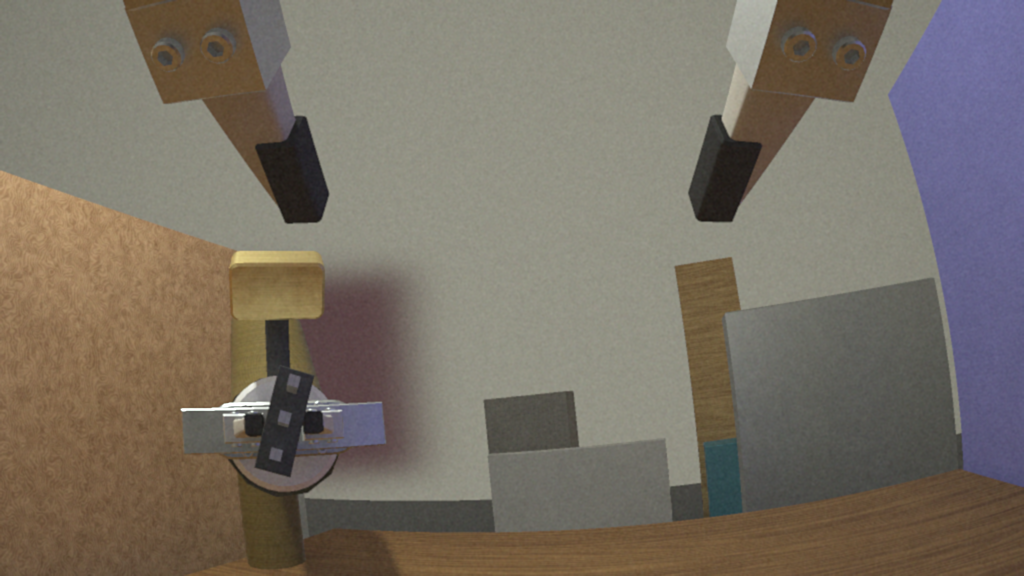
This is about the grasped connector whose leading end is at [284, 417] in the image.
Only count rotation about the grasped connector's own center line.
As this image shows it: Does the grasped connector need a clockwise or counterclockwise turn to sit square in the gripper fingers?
Counterclockwise
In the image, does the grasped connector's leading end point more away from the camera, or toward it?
Toward
